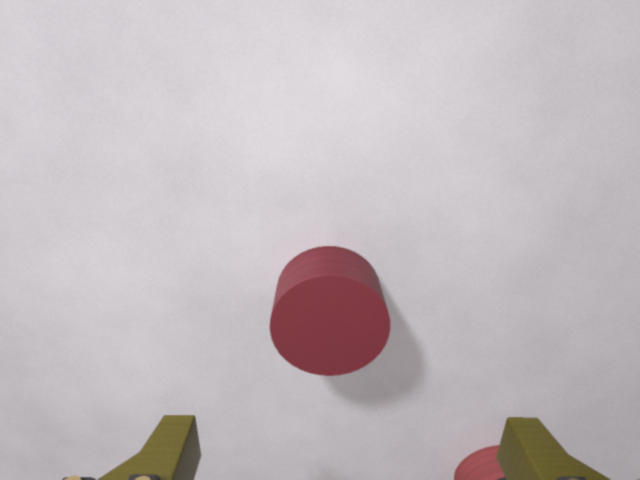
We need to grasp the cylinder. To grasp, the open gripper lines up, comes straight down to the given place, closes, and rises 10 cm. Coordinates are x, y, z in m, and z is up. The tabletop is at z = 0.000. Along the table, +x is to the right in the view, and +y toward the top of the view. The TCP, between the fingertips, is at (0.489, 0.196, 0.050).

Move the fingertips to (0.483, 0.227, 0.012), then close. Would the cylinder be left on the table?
No.

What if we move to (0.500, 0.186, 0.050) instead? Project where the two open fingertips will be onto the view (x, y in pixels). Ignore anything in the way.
(241, 462) and (532, 464)
